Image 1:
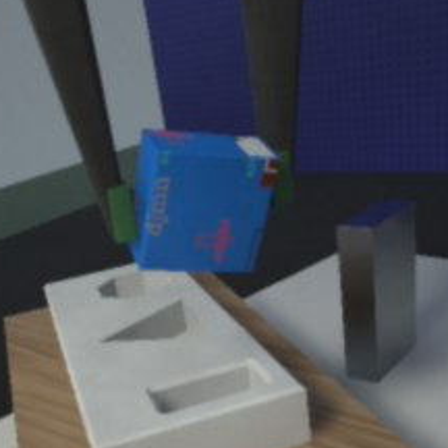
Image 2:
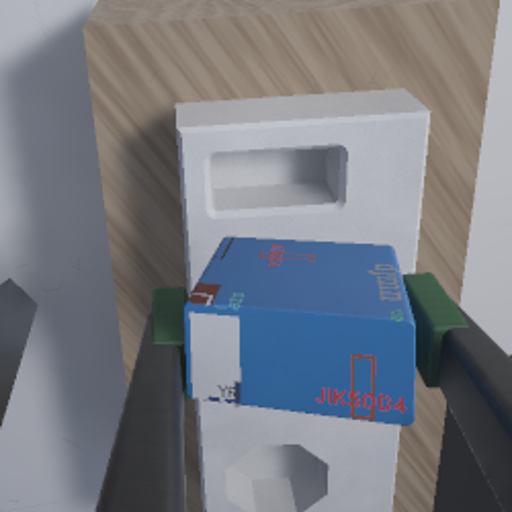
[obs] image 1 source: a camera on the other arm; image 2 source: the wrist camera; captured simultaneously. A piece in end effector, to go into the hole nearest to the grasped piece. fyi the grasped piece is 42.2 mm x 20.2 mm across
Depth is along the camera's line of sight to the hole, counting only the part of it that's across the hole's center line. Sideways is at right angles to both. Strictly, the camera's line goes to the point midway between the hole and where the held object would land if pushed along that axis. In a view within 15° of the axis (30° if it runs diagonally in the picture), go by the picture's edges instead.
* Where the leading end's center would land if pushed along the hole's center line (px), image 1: x=211, y=383
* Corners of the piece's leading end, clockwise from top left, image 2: x=221, y=235, x=395, y=244, x=394, y=325, x=223, y=310
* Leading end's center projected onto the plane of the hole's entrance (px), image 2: x=271, y=184
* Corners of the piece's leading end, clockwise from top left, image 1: x=126, y=243, x=235, y=245, x=254, y=272, x=139, y=271
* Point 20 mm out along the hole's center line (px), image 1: x=200, y=338
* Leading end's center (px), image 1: x=190, y=257
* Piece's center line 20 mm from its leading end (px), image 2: x=300, y=313
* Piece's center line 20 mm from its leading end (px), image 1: x=200, y=205
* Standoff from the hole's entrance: 51.7 mm
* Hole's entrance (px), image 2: x=275, y=182

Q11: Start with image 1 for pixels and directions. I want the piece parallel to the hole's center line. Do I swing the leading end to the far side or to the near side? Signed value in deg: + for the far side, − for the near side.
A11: -11
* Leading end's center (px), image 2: x=305, y=279

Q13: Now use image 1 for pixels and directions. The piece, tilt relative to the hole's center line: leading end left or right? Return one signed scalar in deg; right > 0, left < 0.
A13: -18

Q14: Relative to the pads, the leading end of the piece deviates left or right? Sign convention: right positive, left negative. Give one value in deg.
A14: -15
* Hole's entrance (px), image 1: x=208, y=385
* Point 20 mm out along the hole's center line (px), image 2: x=287, y=213
